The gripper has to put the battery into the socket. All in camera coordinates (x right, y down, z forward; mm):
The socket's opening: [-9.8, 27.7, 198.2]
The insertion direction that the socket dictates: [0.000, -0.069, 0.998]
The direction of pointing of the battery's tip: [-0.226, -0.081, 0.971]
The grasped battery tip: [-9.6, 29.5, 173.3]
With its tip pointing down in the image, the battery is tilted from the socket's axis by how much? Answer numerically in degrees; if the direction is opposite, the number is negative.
-1
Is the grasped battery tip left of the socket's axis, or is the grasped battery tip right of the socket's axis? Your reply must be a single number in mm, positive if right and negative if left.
0.2
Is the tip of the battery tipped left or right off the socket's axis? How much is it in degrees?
Left, 13°
